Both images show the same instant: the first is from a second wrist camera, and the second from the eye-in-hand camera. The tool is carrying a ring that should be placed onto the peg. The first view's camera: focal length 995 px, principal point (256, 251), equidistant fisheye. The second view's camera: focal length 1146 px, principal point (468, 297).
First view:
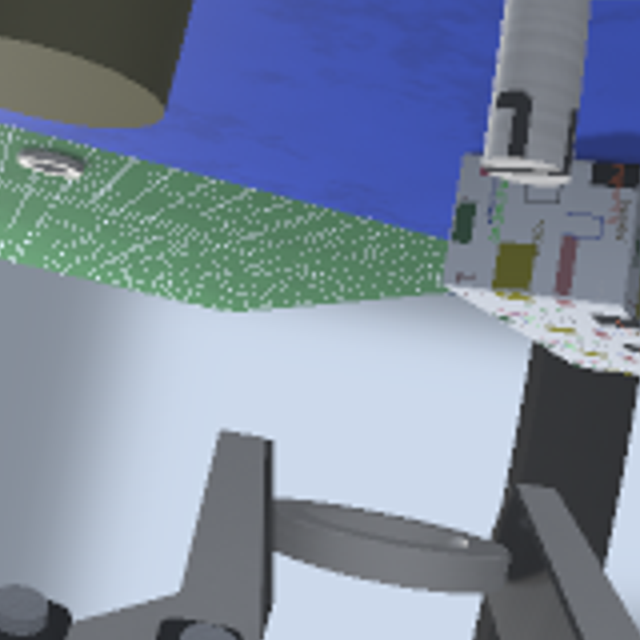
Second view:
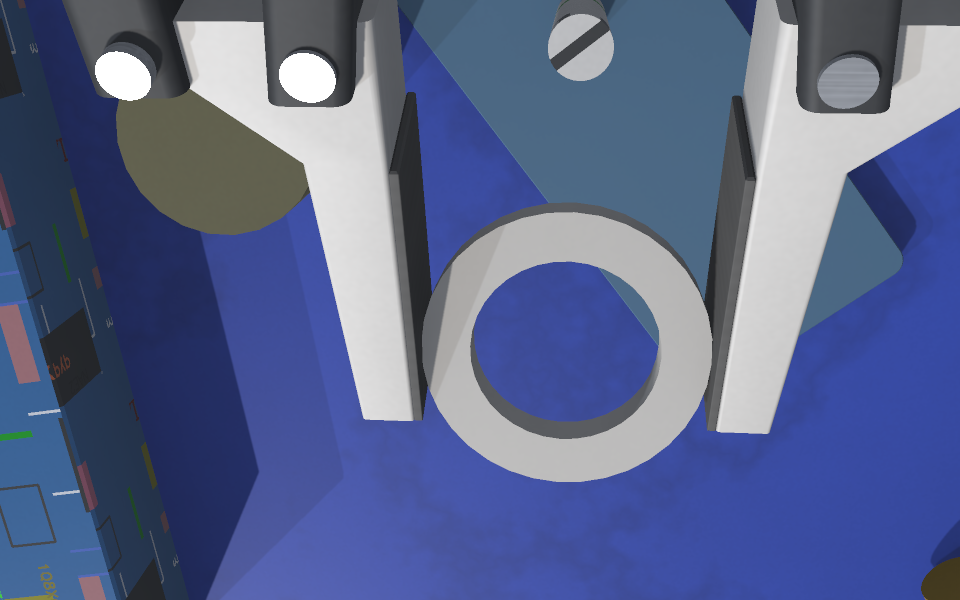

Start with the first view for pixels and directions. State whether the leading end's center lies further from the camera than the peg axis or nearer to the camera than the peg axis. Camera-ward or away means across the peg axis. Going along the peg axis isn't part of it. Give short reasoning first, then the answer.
Leading end at (387, 526), peg at (526, 172)
Gap along the axis ≈ 37.7 mm
Pushed straight on, it lands at (445, 217)
Its miss has a component of 56.5 px further from the camera
Scale that way ≈ 2.2 px/mm
Offset = 56.5 / 2.2 = 25.7 mm
Answer: further
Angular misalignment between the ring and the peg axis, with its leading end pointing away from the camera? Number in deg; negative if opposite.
-1
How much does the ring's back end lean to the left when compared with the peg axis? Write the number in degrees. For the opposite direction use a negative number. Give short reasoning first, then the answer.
Leading end at (387, 526)
10 mm back along its center line: (368, 606)
If it were straight, that would be at (369, 607)
The difference has a component of 1.0 px to the left
At about 8.4 px/mm, that's 1.0 / 8.4 = 0.1 mm
Its back end leans asin(0.1 / 10) = 1° that way, so its leading end points to the right
Answer: 1
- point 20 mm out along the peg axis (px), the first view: (492, 379)
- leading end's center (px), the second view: (565, 337)
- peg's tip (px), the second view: (580, 47)
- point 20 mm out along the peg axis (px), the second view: (580, 65)
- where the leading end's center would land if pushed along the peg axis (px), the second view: (569, 245)
